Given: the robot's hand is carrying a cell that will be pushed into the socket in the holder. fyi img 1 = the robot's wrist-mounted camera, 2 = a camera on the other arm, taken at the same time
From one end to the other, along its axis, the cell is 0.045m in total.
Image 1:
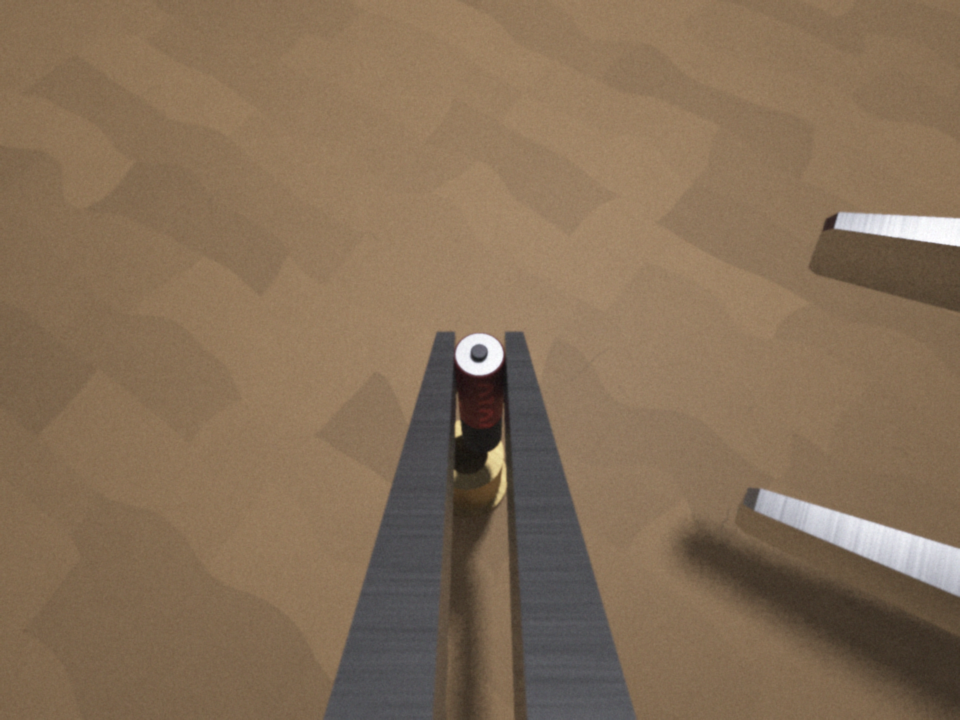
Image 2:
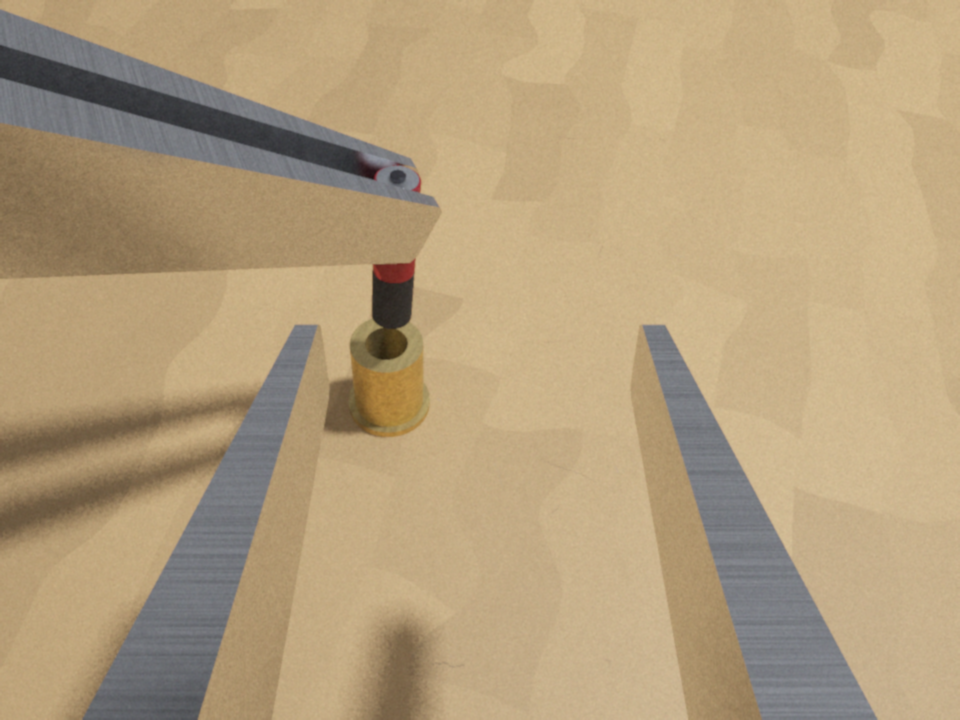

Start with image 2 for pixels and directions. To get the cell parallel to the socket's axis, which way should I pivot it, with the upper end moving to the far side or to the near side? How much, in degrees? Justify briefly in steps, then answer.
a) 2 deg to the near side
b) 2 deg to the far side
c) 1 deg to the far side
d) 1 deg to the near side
If it were straight, the cell would be seen about 42° from end-on
It's seen about 44° from end-on
Its upper end leans 44 - 42 = 2° to the far side, so its tip points to the near side
=> a

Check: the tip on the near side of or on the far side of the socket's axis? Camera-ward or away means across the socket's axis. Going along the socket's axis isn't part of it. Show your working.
Image 2: tip at [391, 315], socket at [386, 343]
Image 1: tip at [481, 434], socket at [467, 453]
Let g be the gap along the axis, d the offset away from image 2's camera, and s the offset to the right in image 2
s ≈ 1.7 mm
In image 2 it looks 7.3 mm out along the axis: 0.64 g + 0.77 d = 7.3
In image 1 it looks 4.1 mm across the axis (right is positive): -0.93 d + 0.38 s = 4.1
Solving: g = 15.9 mm, d = -3.7 mm
=> Near side

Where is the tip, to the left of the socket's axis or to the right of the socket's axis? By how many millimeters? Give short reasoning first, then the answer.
Tip at [391, 315], socket at [386, 343]
Gap along the axis ≈ 15.9 mm
Pushed straight in, it lands at [393, 353]
Its miss has a component of 6.1 px right
Scale that way ≈ 3.62 px/mm
Offset = 6.1 / 3.62 = 1.7 mm
=> Right, 1.7 mm
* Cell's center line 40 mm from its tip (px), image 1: [479, 363]
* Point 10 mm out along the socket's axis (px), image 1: [466, 443]
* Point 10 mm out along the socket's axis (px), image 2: [385, 319]
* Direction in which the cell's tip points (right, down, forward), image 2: [-0.11, 0.65, 0.75]
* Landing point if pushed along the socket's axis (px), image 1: [481, 452]
